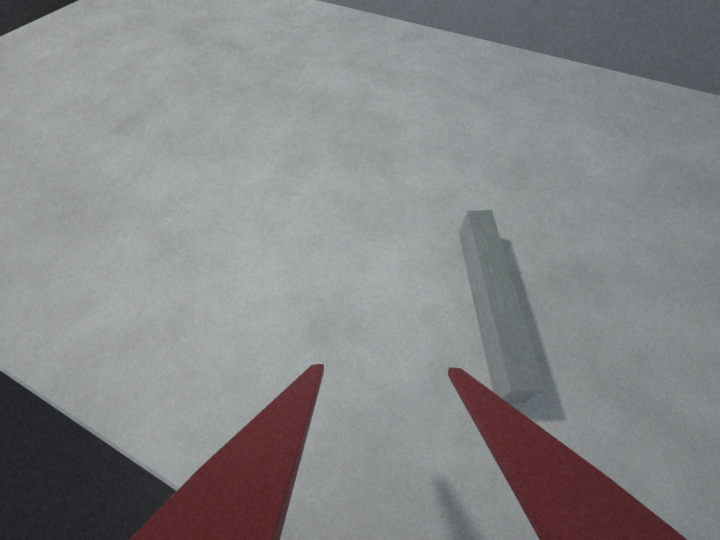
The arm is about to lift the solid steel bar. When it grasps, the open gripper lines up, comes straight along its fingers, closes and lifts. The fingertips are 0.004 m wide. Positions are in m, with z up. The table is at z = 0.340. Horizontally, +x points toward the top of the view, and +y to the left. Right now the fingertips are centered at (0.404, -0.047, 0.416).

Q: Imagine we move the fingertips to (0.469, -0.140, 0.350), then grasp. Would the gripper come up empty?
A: Yes.

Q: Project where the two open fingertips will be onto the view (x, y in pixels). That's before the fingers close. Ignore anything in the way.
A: (485, 301) and (560, 303)

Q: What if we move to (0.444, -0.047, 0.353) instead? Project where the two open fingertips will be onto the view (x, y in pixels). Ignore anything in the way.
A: (335, 334) and (416, 336)
